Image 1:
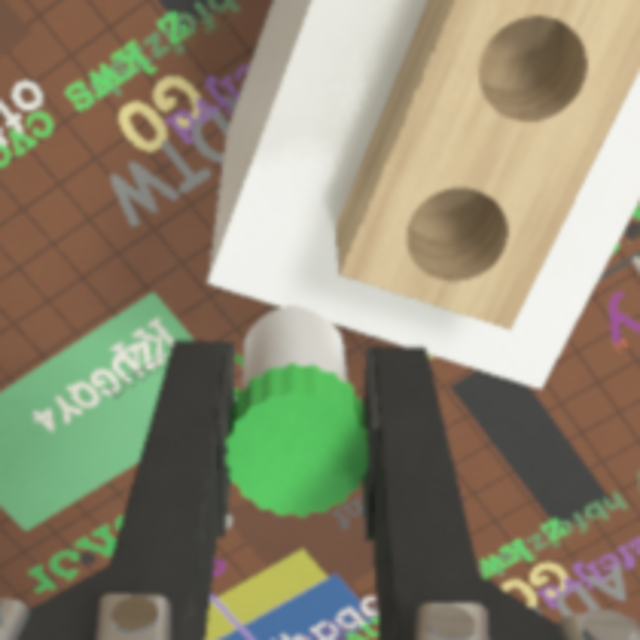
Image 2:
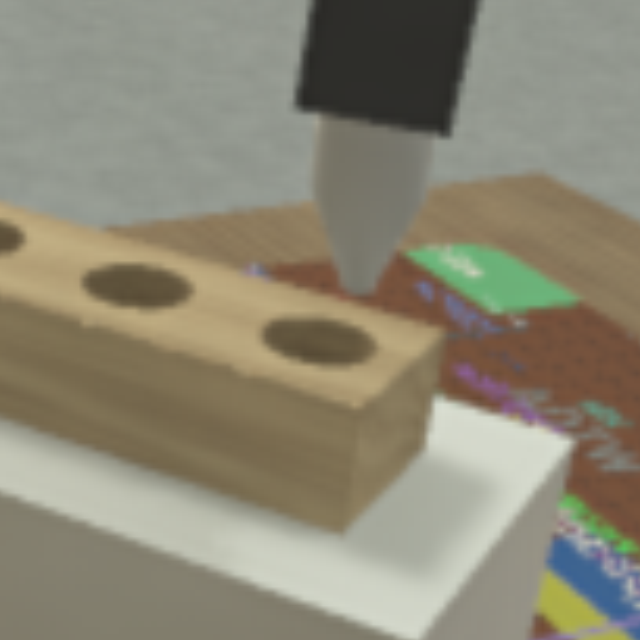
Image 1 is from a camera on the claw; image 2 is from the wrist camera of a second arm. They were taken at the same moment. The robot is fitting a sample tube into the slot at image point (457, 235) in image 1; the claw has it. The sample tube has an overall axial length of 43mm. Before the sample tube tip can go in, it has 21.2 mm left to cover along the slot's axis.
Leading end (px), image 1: (291, 314)
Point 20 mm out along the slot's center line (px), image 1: (473, 285)
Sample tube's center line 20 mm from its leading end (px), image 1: (294, 372)
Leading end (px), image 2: (357, 288)
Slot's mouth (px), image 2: (319, 340)
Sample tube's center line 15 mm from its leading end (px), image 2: (369, 178)
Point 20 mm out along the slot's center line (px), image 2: (336, 216)
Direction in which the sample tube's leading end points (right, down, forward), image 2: [-0.06, 0.88, 0.47]
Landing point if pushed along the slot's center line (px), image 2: (335, 431)
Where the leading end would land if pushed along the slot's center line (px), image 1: (290, 259)
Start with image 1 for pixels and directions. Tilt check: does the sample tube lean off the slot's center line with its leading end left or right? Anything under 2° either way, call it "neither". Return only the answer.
neither
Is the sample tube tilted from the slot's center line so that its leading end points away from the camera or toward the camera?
Away
